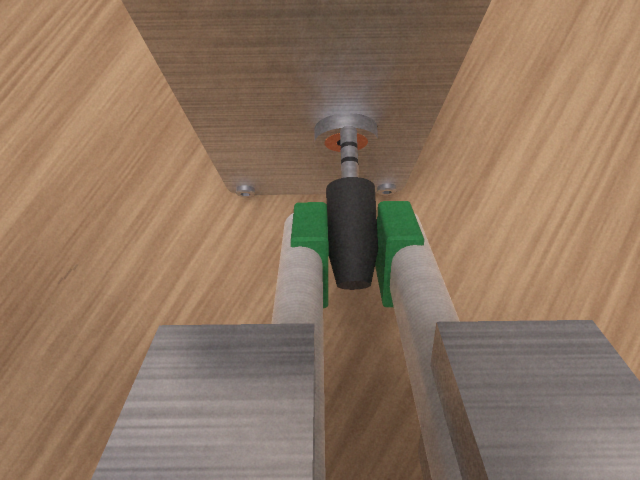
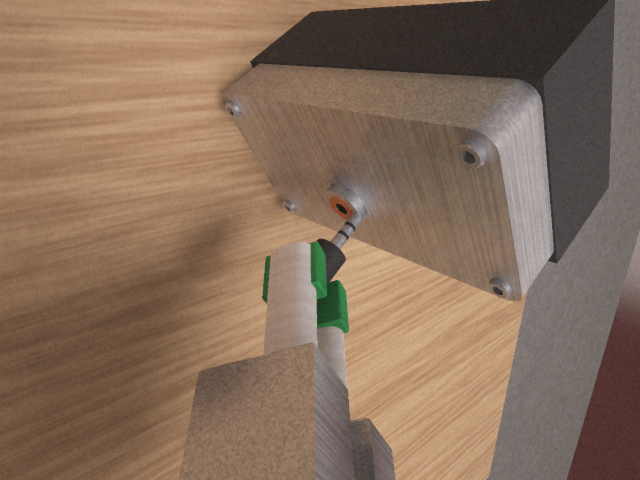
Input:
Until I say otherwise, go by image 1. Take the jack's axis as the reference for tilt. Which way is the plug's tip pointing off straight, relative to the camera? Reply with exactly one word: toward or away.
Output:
away
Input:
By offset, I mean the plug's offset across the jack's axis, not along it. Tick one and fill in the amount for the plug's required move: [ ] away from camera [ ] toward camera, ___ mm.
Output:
Away from camera, 7.1 mm
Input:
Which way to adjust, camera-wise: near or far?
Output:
Far.
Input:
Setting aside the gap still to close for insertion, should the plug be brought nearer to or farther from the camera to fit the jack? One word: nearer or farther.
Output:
farther
